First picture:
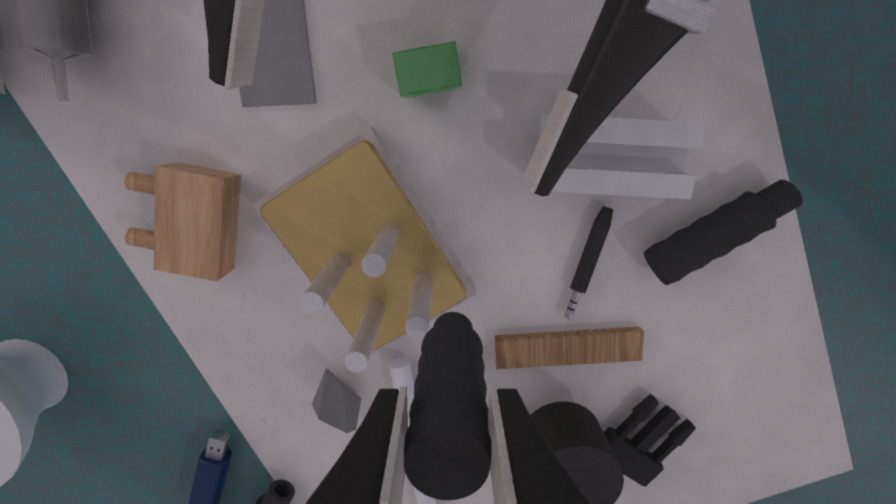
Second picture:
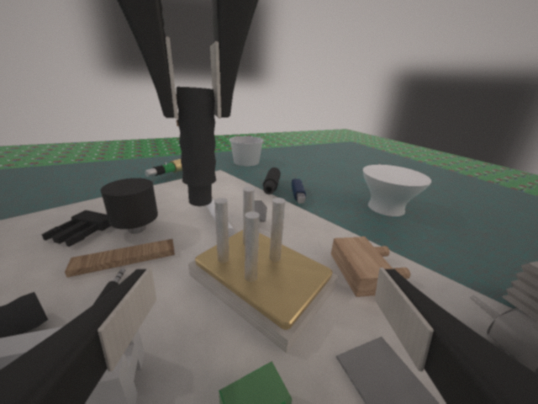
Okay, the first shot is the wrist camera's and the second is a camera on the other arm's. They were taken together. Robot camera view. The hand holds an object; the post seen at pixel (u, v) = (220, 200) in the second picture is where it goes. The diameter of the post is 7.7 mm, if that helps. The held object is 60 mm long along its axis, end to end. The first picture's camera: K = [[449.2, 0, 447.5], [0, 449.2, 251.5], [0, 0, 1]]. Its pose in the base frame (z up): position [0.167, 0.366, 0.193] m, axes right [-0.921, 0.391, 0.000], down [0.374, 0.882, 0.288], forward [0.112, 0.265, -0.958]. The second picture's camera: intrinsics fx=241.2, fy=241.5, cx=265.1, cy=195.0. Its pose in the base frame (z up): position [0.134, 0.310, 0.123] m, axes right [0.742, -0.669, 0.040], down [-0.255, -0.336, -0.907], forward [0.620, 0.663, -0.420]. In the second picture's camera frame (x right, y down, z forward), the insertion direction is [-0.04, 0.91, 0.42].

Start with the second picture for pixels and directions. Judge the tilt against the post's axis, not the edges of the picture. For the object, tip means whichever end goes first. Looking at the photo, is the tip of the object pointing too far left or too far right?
It's pointing too far left.
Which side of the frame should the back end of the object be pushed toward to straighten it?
Left
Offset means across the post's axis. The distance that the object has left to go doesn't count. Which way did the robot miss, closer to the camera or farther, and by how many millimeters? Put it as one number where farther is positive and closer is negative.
-0.8 mm
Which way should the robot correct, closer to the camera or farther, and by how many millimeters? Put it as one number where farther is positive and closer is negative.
+0.8 mm
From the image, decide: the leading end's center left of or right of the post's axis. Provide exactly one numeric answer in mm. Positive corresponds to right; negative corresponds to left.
-11.7
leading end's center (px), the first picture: (452, 329)
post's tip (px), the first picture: (416, 327)
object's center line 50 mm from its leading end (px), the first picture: (448, 431)
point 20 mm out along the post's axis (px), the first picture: (412, 359)
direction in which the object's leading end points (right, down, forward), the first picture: [0.03, -0.28, 0.96]
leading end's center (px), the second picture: (200, 201)
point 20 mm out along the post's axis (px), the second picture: (219, 168)
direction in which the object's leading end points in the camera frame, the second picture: [-0.07, 0.90, 0.42]
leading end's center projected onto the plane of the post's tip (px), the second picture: (200, 202)
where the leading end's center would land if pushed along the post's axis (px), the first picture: (452, 329)
